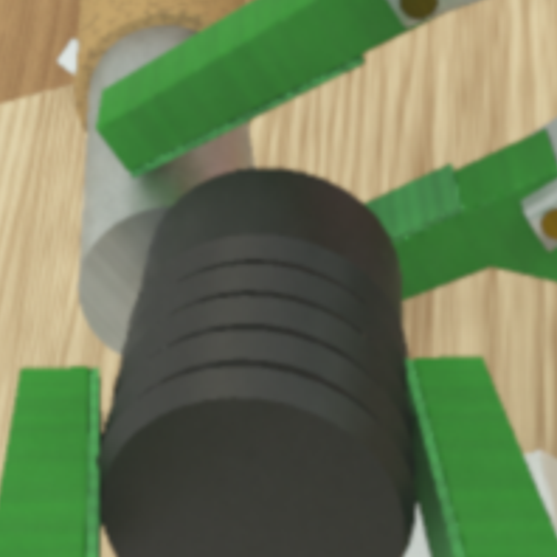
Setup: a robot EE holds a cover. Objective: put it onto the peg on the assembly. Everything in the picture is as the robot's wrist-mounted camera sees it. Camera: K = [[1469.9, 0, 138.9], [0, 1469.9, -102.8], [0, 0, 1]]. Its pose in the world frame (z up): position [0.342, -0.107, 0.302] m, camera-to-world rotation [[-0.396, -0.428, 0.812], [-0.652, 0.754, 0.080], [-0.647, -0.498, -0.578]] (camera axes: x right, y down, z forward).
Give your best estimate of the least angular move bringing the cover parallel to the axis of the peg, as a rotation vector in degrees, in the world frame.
[1, -6, 5]
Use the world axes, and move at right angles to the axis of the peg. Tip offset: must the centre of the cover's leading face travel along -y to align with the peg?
No
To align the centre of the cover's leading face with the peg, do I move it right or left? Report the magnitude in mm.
Left, 12.1 mm
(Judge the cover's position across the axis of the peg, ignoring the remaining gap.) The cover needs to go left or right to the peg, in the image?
Left
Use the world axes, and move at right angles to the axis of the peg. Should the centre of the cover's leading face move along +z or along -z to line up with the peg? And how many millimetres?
+z, 5.3 mm
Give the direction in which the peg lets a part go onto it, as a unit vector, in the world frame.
[0.91, -0.19, -0.36]
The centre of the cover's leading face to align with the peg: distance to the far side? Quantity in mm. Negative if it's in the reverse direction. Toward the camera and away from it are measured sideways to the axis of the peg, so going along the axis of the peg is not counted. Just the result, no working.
2.3
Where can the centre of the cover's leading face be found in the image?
(272, 276)
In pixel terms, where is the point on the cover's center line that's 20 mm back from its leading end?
(263, 383)
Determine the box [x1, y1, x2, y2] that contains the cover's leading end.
[147, 165, 401, 380]
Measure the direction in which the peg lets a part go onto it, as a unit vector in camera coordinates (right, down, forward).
[0.00, -0.35, 0.94]
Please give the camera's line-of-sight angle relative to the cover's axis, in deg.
35°
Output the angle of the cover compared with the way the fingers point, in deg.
9°
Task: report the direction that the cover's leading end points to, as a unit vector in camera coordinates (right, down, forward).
[0.14, -0.35, 0.93]
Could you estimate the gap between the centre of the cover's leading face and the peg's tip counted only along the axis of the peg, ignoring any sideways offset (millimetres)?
2.3 mm
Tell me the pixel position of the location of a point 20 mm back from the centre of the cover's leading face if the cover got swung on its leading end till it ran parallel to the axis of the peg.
(289, 385)
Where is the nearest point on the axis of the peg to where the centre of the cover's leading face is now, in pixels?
(175, 301)
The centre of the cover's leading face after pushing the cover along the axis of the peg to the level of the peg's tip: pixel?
(271, 265)
